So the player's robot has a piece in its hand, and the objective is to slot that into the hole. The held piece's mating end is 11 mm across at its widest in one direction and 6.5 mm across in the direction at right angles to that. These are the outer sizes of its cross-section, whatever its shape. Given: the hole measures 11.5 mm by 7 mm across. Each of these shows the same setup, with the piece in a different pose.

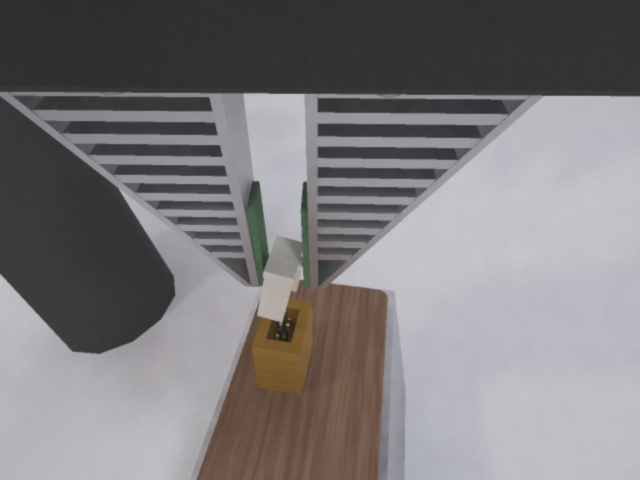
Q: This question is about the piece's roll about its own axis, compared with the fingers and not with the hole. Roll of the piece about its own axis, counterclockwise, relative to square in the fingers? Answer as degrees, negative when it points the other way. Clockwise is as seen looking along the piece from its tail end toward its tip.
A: -8
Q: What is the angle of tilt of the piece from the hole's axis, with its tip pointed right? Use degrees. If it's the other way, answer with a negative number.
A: -11
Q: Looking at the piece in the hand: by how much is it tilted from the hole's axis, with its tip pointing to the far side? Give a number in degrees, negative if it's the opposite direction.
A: 3
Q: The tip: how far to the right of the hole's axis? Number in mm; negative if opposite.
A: -1.8
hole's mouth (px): (283, 323)
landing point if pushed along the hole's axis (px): (276, 324)
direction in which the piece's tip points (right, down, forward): [-0.19, 0.72, 0.66]

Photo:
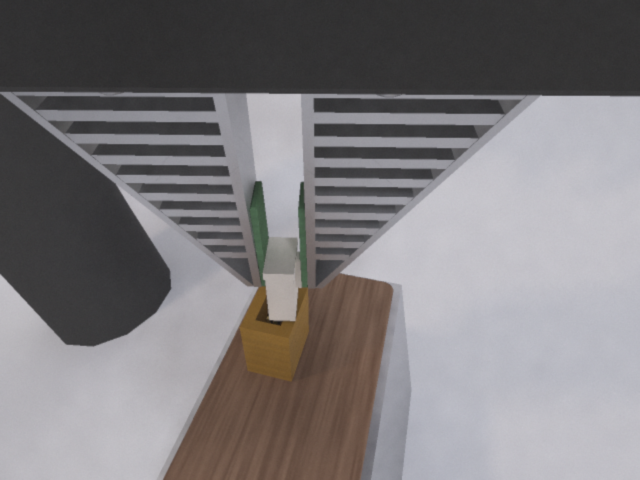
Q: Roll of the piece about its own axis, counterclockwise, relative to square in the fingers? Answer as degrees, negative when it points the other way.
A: 0
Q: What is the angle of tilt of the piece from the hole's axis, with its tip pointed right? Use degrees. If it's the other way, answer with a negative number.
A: 0
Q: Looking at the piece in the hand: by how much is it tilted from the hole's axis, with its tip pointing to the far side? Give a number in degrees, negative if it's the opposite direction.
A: 0
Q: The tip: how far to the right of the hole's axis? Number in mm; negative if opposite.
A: 2.4
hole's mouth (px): (275, 306)
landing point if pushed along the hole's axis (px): (284, 308)
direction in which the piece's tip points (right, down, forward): [0.01, 0.76, 0.65]

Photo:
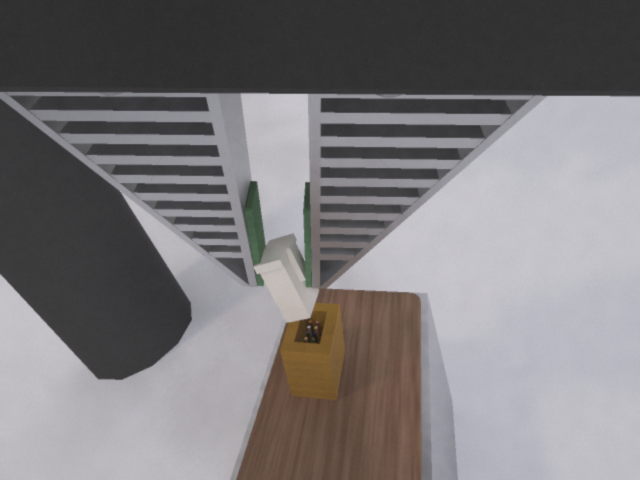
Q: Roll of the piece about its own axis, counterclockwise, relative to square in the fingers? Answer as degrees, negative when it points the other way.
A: -11
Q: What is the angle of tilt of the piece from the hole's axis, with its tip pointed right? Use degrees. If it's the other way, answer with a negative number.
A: 14
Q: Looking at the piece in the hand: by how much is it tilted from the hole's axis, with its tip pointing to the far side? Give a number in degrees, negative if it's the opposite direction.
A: -14
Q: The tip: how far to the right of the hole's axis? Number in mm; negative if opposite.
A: -0.9
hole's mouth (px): (311, 326)
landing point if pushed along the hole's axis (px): (308, 332)
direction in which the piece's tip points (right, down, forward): [0.40, 0.84, 0.37]

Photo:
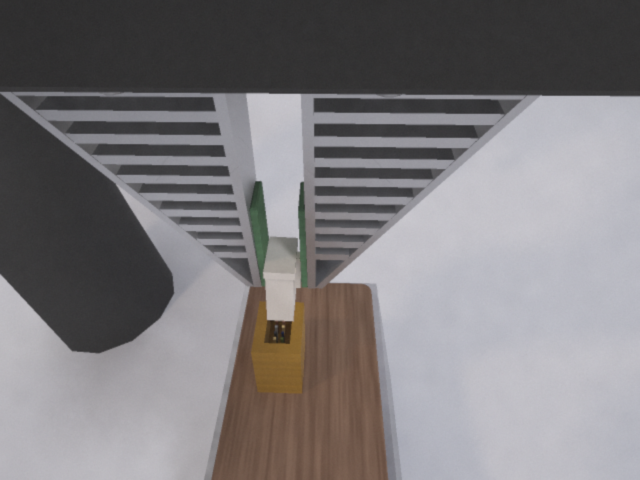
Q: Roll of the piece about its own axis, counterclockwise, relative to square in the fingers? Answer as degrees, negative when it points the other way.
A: 0
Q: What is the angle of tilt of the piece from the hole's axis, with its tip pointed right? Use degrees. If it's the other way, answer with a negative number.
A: -2
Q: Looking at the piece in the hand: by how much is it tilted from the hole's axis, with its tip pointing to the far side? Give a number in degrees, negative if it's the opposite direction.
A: -1
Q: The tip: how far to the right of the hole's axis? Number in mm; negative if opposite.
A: 1.4
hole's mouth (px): (279, 326)
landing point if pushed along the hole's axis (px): (284, 328)
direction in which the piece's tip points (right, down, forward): [-0.03, 0.77, 0.64]

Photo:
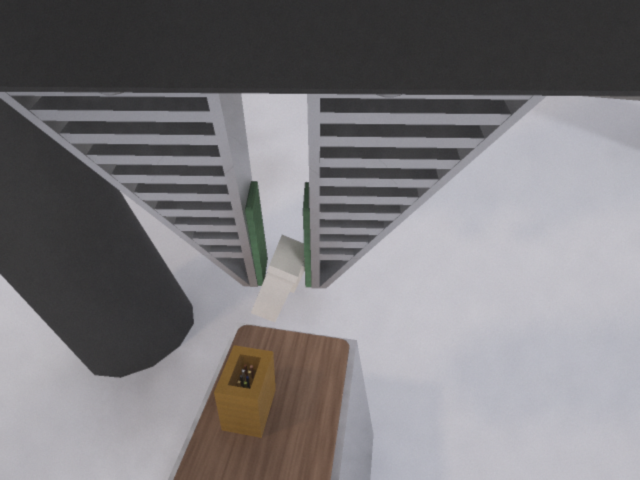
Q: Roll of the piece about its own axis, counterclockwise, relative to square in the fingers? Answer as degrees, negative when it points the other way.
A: -8
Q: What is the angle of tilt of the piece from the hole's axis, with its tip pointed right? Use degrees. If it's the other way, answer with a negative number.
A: -19
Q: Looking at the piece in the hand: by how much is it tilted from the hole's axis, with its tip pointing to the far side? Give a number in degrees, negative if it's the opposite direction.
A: 6
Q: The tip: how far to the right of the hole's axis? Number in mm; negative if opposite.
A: 8.2
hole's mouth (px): (244, 370)
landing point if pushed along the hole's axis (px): (273, 375)
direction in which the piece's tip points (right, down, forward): [-0.34, 0.74, 0.58]
